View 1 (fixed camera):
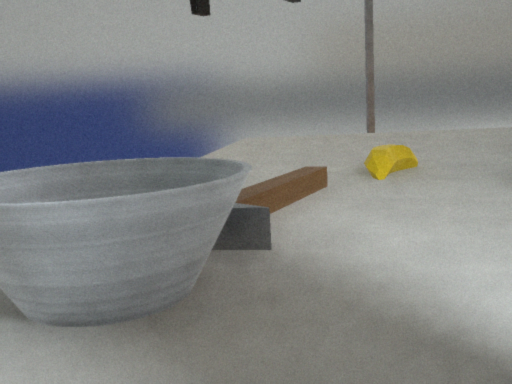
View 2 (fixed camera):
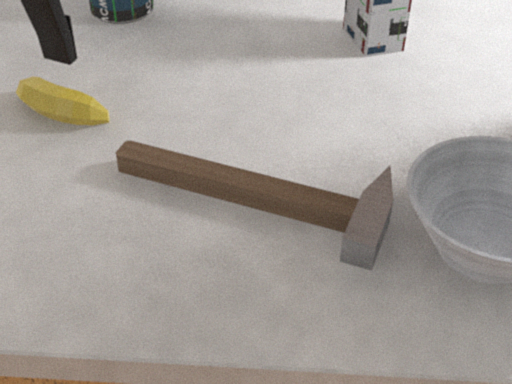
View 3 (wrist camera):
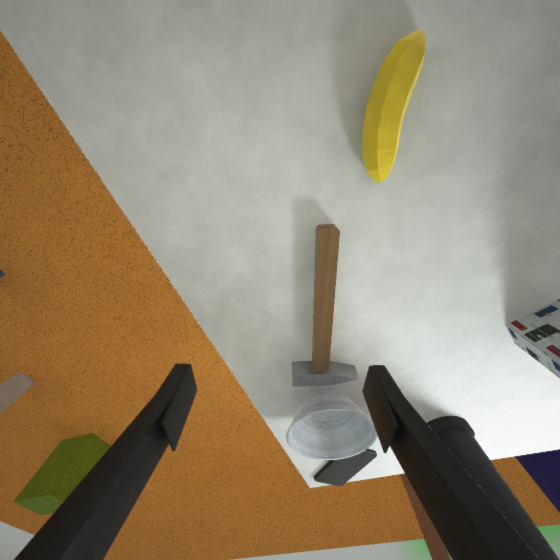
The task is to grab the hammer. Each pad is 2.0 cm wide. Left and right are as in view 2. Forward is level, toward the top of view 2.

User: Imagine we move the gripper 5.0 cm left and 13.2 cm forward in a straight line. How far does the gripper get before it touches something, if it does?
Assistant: All the way
